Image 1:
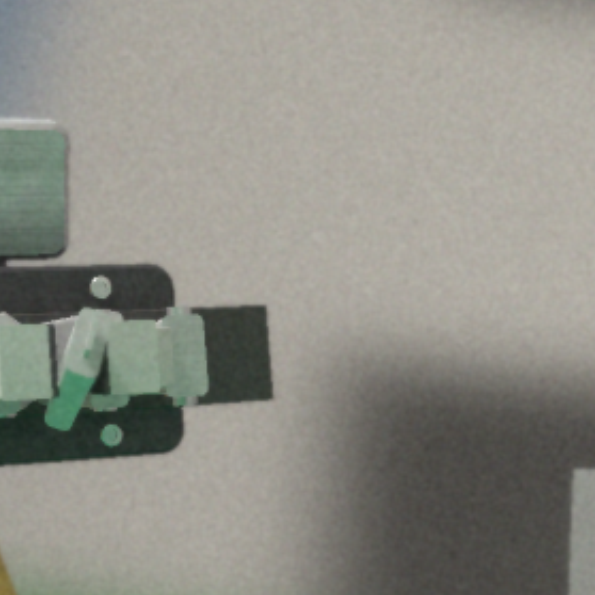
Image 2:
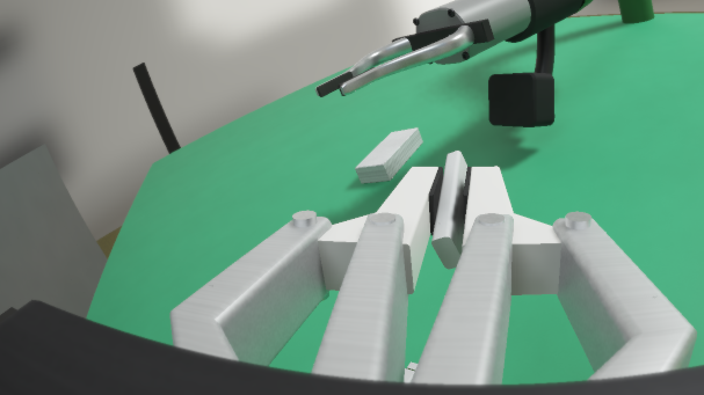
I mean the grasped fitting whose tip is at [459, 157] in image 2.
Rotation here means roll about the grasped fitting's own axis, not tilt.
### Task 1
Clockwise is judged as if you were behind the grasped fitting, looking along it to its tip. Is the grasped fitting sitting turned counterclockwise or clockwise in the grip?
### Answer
Counterclockwise

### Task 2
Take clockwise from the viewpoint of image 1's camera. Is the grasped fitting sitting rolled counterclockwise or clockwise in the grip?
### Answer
Clockwise

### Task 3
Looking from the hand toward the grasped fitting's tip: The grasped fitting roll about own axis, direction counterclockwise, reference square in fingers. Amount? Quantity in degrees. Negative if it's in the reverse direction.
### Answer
+21
